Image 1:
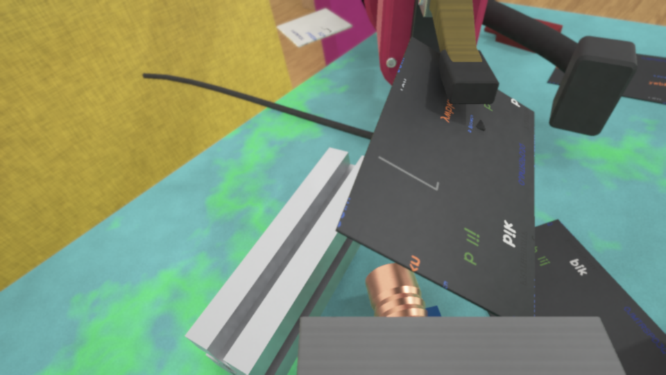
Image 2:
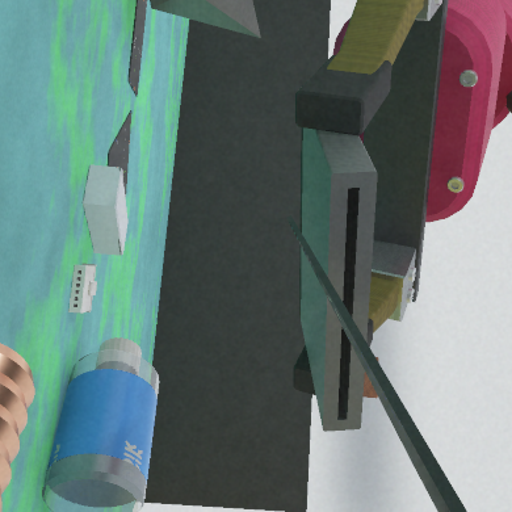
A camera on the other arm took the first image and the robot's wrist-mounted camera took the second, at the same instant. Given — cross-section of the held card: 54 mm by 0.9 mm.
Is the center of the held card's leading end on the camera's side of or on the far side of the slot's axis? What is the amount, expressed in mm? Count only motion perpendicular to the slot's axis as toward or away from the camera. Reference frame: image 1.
far side, 0.4 mm

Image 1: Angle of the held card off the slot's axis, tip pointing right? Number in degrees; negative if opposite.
-18

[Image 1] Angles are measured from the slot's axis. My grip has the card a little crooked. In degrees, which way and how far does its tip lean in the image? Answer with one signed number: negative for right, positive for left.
18°

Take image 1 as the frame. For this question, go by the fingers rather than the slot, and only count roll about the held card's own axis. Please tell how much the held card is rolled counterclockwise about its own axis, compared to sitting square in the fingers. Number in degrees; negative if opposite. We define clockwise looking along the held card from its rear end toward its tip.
27

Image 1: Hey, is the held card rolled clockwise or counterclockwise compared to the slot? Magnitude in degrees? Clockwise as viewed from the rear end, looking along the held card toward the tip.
counterclockwise, 24°

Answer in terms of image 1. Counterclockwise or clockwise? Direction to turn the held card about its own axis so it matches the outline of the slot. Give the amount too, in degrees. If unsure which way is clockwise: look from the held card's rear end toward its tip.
clockwise, 24°

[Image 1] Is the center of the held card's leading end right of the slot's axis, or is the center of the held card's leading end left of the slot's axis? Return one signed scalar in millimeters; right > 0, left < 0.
0.1

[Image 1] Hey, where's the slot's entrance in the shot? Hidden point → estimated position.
(445, 324)

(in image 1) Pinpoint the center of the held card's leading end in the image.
(438, 284)

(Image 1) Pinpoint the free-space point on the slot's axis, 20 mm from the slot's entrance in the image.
(430, 243)

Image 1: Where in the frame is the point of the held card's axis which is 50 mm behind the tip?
(462, 140)

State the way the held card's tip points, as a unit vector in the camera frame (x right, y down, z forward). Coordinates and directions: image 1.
[-0.32, 0.74, -0.60]

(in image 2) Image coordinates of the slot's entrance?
(347, 314)

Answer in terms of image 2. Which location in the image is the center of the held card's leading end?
(355, 346)

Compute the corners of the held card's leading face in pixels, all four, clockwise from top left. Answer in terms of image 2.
(289, 224), (294, 221), (416, 461), (412, 463)

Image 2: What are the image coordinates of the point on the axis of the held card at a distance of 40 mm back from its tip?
(426, 477)

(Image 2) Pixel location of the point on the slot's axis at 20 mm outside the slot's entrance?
(370, 391)

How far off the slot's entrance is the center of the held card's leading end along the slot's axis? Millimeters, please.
9.2 mm

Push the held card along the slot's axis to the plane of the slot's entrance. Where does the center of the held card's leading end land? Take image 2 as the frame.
(345, 313)

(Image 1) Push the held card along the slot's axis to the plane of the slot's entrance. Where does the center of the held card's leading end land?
(445, 324)
